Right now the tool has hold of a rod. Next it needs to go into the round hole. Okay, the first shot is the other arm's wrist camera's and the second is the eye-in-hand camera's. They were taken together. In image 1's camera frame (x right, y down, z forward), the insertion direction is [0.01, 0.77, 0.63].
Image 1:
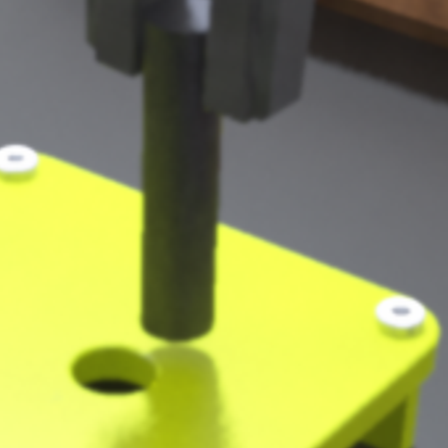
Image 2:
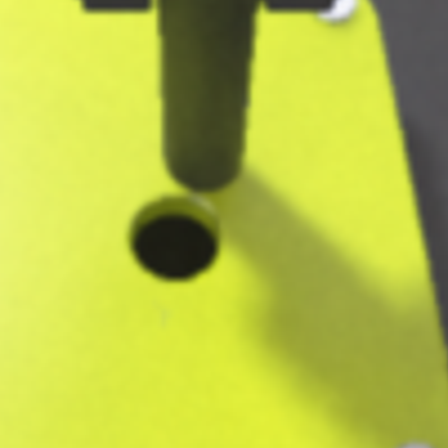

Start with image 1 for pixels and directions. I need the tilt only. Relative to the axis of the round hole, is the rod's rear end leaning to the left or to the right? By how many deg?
Left, 2 degrees
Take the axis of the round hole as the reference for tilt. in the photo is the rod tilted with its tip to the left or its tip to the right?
right
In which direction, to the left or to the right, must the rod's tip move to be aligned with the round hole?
Left
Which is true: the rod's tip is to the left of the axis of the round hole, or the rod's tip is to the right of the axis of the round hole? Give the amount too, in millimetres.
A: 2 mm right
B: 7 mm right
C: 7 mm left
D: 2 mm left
B
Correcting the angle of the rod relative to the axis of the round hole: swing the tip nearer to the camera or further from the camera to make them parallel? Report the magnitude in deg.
Further, 1 degree
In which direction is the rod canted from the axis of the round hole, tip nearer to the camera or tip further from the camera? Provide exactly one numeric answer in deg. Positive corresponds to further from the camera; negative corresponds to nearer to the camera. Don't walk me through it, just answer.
-1
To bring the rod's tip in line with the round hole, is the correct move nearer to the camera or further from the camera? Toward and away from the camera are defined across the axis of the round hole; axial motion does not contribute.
Nearer
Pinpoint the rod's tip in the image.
(177, 322)
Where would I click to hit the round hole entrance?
(114, 369)
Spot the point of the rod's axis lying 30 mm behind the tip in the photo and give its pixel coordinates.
(182, 92)
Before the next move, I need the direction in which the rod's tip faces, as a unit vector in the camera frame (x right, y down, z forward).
[0.04, 0.79, 0.61]
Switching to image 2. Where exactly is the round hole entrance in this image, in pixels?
(176, 237)
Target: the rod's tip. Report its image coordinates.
(203, 156)
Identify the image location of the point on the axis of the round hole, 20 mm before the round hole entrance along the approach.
(182, 151)
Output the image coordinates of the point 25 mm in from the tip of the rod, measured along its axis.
(207, 28)
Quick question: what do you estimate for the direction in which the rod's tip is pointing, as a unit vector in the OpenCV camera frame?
[0.04, 0.51, 0.86]
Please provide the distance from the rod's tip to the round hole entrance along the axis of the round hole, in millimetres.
4 mm
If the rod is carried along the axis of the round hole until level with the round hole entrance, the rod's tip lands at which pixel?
(201, 173)
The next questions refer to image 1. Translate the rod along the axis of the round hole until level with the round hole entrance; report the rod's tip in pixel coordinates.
(175, 351)
